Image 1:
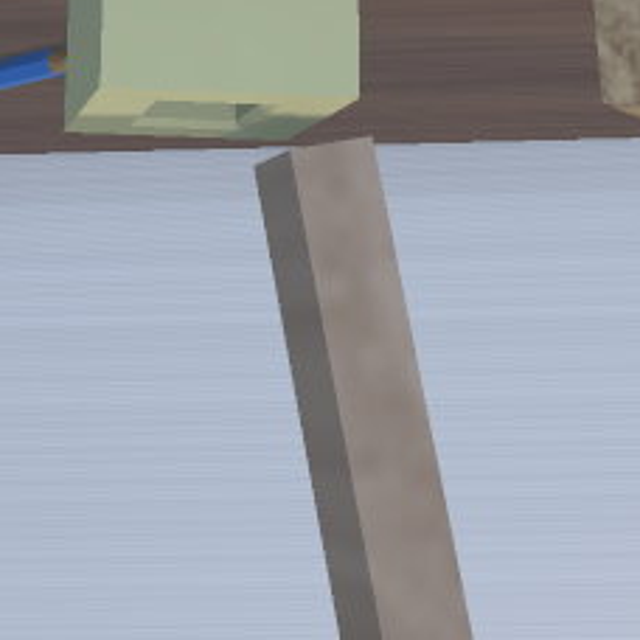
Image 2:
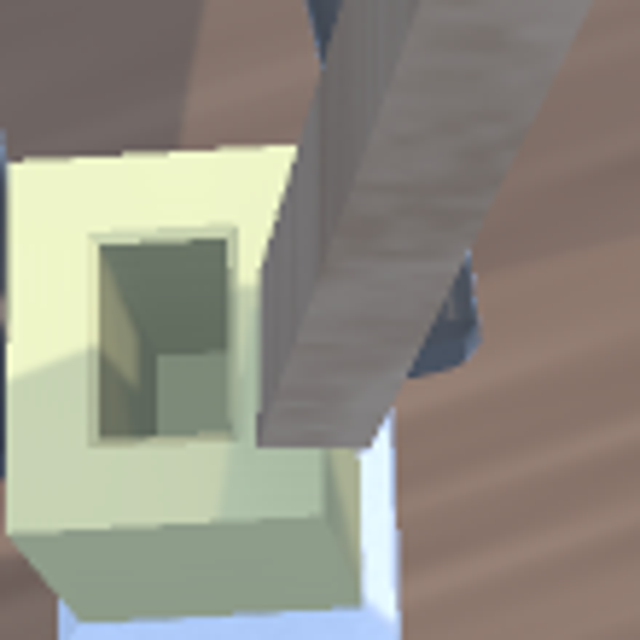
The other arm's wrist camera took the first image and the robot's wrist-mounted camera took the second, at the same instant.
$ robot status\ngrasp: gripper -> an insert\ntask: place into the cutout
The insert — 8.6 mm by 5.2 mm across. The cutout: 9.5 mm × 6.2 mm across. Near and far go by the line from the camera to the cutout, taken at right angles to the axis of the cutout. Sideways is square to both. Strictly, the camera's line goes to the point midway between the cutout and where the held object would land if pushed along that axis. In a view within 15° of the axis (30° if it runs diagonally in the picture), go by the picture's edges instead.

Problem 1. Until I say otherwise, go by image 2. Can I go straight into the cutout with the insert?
Not yet. Swing the insert's tail end 10.1° left and 4.9° away from the camera, pivoting on its leading end. Turn it 2.3° counterclockwise, as seen from its tail end. Shift the insert 6.0 mm left and 4.6 mm away from the camera. Then slide it straight in.
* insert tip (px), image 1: (310, 151)
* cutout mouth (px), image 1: (201, 116)
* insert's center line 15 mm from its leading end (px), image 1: (358, 401)
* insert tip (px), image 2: (314, 357)
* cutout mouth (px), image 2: (162, 335)
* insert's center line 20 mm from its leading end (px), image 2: (363, 235)
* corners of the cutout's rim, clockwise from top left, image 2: (96, 242), (226, 234), (230, 430), (97, 438)
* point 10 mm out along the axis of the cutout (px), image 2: (132, 275)
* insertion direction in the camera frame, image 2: [0.04, 0.37, 0.93]
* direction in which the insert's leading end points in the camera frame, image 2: [-0.16, 0.36, 0.92]
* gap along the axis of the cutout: 1.6 mm
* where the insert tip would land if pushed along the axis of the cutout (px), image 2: (318, 366)
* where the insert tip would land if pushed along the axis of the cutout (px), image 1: (310, 125)
